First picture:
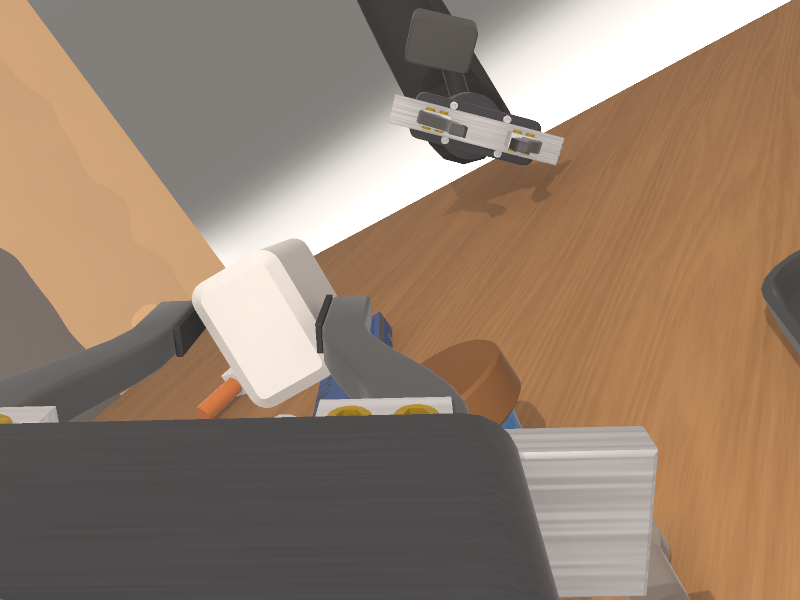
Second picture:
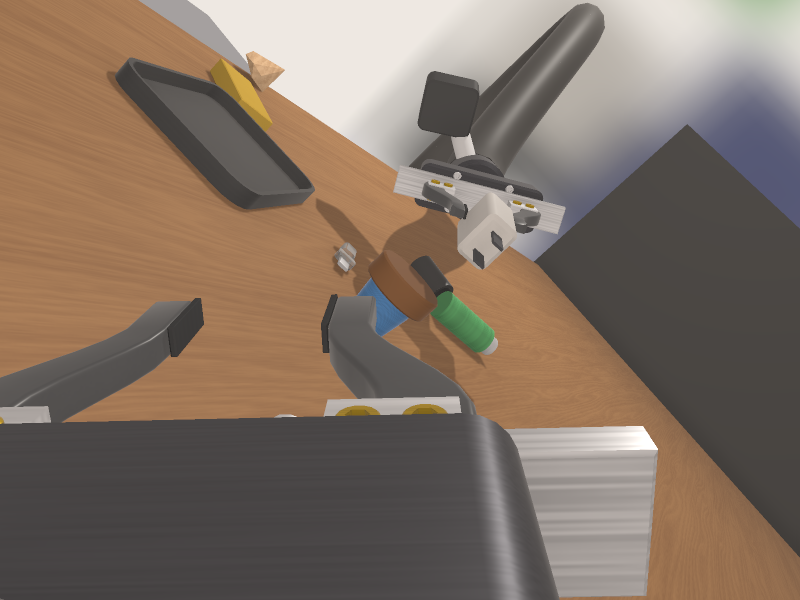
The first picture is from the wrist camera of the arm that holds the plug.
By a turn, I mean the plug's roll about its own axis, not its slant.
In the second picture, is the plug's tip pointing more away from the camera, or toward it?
toward

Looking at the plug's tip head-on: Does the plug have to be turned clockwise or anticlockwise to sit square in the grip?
anticlockwise

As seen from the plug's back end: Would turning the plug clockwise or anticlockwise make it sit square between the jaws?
clockwise

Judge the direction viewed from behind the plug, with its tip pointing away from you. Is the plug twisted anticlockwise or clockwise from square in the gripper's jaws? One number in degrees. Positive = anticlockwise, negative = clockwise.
28.2
